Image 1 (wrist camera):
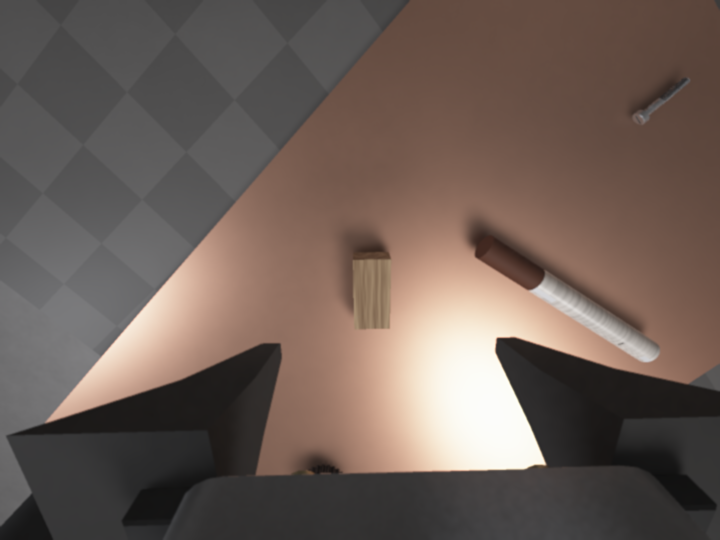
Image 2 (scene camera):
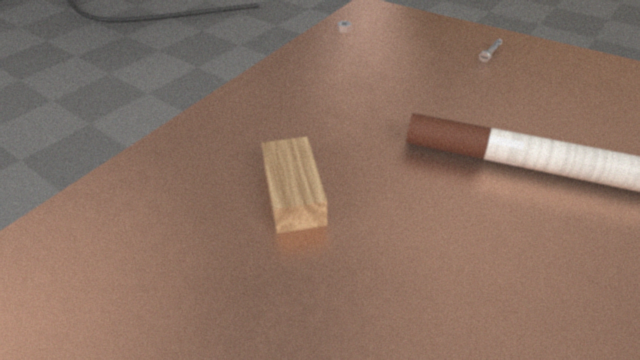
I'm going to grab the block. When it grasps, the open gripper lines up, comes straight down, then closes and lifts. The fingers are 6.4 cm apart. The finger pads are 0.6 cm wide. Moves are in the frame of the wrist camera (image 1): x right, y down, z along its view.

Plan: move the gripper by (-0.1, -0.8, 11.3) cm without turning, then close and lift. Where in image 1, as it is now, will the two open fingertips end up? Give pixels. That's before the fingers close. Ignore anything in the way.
(321, 295) and (423, 292)

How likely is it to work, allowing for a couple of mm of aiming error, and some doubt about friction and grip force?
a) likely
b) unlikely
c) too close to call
a

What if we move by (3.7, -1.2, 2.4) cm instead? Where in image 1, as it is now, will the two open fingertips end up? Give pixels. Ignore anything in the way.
(395, 301) and (568, 296)

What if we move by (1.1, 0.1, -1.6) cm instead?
(310, 368) and (562, 361)

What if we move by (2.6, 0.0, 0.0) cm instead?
(368, 349) and (582, 344)

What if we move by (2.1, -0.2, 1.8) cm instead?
(353, 332) and (536, 327)

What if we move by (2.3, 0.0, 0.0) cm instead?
(359, 349) and (573, 344)

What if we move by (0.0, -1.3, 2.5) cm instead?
(296, 297) and (468, 293)

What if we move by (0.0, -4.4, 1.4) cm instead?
(291, 212) and (478, 207)

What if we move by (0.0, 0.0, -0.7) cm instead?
(275, 355) and (504, 349)
